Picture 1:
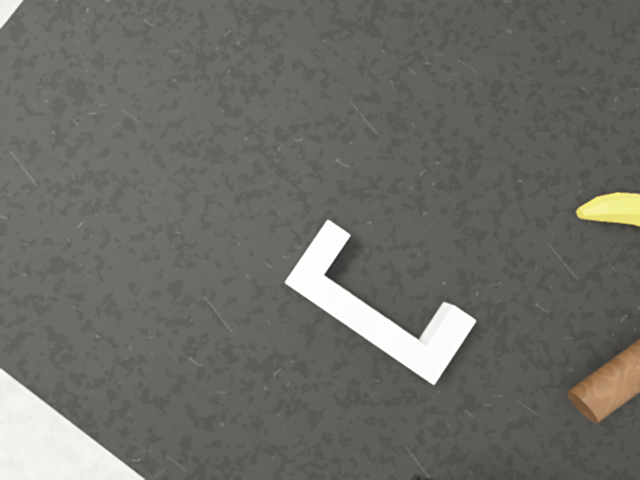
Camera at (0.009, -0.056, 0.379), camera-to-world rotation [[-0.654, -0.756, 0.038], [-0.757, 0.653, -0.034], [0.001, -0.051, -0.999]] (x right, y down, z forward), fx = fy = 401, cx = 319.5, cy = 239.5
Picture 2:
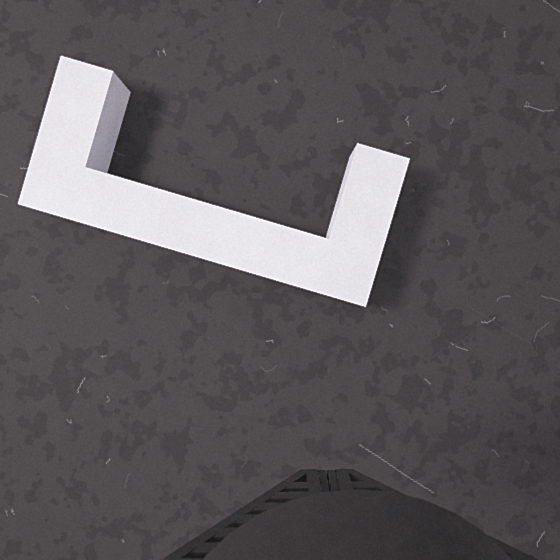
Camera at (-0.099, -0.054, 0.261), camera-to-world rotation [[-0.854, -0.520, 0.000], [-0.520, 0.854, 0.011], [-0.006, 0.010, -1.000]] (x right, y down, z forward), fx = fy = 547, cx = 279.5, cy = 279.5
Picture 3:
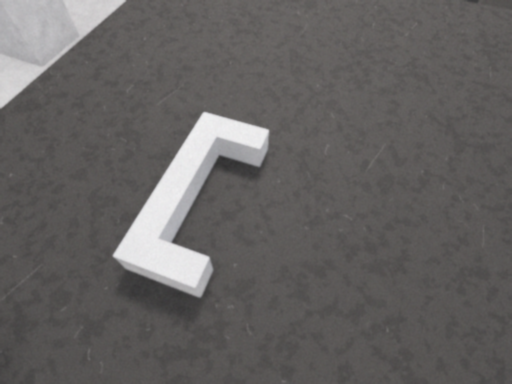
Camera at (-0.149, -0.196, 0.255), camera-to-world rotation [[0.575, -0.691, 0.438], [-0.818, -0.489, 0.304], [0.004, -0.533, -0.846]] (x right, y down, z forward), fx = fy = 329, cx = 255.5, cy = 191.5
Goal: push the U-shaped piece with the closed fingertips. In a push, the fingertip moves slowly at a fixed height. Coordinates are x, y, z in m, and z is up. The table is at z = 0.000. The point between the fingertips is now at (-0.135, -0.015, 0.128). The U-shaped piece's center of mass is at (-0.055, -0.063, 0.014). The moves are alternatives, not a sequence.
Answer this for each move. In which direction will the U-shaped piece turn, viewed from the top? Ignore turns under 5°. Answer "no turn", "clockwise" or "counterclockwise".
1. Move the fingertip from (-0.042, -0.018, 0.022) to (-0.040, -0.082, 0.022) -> clockwise
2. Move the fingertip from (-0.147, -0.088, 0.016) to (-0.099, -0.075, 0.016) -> no turn
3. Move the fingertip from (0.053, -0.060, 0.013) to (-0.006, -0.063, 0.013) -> no turn
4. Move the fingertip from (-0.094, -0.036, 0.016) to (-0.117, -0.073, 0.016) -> counterclockwise
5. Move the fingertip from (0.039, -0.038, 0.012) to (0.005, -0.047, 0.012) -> no turn
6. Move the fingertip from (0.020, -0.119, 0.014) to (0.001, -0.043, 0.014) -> counterclockwise
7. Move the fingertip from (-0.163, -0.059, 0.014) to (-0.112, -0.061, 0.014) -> no turn
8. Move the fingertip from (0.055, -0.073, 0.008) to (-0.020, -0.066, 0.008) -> no turn
